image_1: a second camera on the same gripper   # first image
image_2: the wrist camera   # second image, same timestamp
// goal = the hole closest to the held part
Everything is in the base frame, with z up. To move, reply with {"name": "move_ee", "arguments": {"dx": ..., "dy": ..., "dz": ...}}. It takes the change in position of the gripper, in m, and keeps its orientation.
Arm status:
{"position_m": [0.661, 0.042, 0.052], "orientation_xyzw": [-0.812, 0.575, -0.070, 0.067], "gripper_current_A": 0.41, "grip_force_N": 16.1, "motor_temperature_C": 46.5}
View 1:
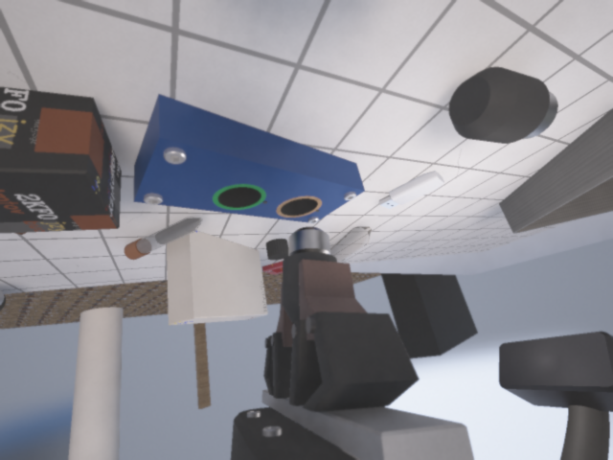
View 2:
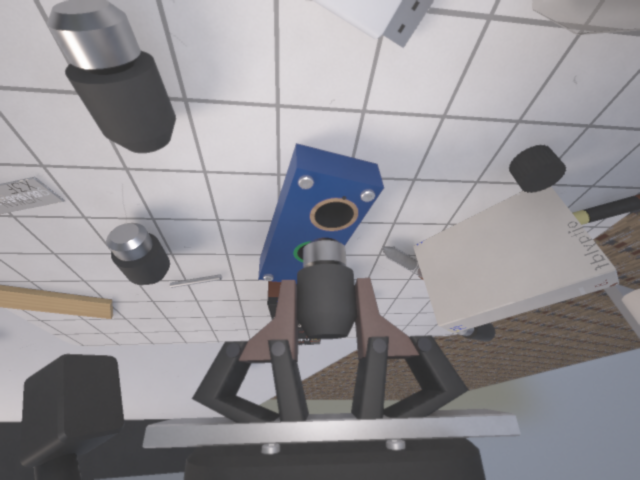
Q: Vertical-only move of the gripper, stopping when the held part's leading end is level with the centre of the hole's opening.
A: {"name": "move_ee", "arguments": {"dx": 0.000, "dy": 0.000, "dz": -0.016}}
